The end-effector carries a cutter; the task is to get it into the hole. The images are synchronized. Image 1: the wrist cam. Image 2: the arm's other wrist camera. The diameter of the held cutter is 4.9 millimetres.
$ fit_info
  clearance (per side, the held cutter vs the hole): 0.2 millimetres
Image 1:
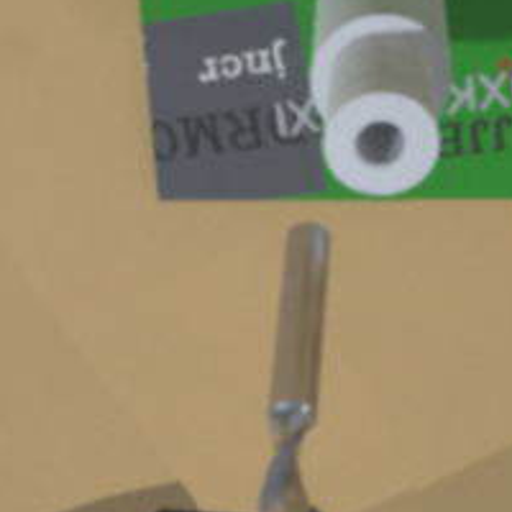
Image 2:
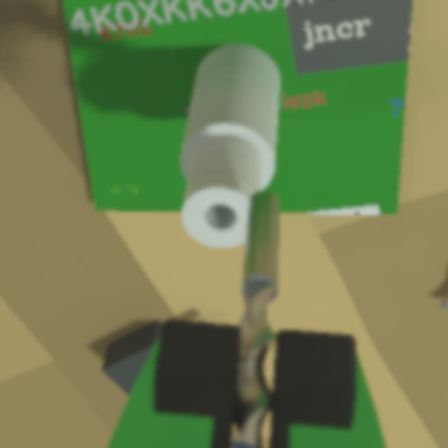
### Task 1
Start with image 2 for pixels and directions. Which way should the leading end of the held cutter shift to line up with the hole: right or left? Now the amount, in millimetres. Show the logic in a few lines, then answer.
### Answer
Leading end at [264, 202], hole at [219, 218]
Gap along the axis ≈ 6.0 mm
Pushed straight in, it lands at [266, 180]
Its miss has a component of 41.8 px right
Scale that way ≈ 6.23 px/mm
Offset = 41.8 / 6.23 = 6.7 mm
Final answer: 6.7 mm left
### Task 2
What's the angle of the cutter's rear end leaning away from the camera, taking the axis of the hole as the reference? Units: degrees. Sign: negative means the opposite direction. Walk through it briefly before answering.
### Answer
If it were straight, the cutter would be seen about 37° from end-on
It's seen about 26° from end-on
Its rear end leans 37 - 26 = 11° toward the camera, so its leading end points away from the camera
Final answer: -11
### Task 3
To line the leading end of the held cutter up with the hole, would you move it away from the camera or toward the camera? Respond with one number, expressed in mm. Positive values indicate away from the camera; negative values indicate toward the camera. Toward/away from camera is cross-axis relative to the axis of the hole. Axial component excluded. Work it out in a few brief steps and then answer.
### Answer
Image 2: leading end at [264, 202], hole at [219, 218]
Image 1: leading end at [308, 235], hole at [381, 145]
Let g be the gap along the axis, d the offset away from image 2's camera, and s the offset to the right in image 2
s ≈ 6.7 mm
In image 2 it looks -3.3 mm out along the axis: 0.62 g + 0.78 d - 0.03 s = -3.3
In image 1 it looks 9.5 mm out along the axis: 0.47 g - 0.87 d - 0.13 s = 9.5
Solving: g = 6.0 mm, d = -8.7 mm
Final answer: 8.7
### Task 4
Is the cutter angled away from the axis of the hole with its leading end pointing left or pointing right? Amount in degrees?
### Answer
0°
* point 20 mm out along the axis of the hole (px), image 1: [382, 244]
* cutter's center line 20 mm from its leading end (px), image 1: [296, 372]
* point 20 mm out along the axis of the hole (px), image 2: [208, 301]
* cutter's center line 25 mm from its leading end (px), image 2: [259, 287]
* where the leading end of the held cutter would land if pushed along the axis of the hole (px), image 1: [310, 207]
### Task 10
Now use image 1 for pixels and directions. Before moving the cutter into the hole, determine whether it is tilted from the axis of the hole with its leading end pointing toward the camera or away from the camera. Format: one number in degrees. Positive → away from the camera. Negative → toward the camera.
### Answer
-11
